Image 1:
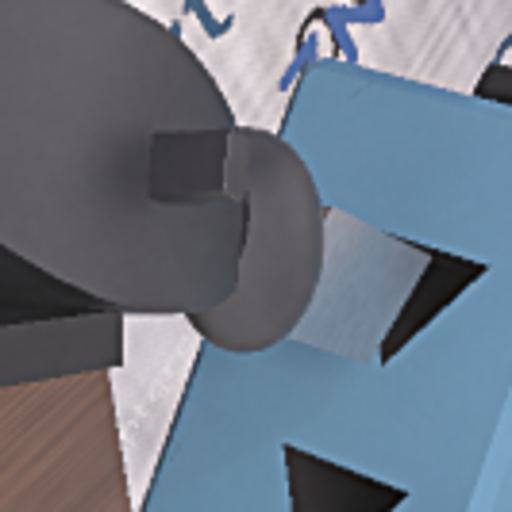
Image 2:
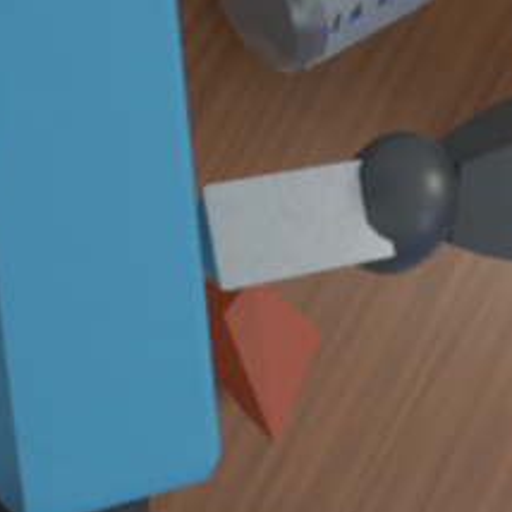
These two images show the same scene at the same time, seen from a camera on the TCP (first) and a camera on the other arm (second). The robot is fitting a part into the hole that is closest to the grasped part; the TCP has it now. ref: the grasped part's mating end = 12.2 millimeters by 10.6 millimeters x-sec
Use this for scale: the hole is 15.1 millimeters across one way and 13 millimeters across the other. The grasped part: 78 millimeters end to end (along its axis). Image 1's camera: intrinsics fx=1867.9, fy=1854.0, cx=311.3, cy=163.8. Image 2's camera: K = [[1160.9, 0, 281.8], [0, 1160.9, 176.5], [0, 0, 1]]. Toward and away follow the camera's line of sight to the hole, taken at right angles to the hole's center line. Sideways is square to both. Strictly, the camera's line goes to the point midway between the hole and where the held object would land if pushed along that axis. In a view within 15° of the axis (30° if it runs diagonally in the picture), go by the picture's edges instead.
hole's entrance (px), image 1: (410, 285)
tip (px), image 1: (373, 294)
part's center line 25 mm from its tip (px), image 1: (257, 244)
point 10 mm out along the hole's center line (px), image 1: (370, 267)
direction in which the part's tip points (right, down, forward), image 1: [0.43, 0.23, 0.87]
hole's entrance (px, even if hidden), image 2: (156, 269)
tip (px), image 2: (201, 240)
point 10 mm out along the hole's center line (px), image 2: (235, 253)
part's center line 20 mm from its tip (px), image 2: (348, 212)
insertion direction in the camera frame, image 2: [-0.88, 0.15, -0.44]
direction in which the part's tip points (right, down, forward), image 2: [-0.88, 0.15, -0.44]
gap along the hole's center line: 6 mm
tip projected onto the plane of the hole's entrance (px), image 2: (152, 249)
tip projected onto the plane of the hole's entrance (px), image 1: (397, 304)
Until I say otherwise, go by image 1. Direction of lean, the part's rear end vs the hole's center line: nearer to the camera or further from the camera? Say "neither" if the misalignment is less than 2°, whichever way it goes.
neither
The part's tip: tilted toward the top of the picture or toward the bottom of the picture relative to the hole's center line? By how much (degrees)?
0°
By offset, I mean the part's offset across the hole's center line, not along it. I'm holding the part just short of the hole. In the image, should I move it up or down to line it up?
up
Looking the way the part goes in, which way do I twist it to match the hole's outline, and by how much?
Clockwise, 18°
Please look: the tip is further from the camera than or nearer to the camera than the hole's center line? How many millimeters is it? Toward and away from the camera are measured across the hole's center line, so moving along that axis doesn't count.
0 mm
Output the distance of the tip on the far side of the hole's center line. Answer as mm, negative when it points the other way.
0
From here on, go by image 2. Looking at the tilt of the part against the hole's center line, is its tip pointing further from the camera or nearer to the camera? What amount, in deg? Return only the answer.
0°
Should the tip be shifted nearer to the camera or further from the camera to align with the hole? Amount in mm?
0 mm
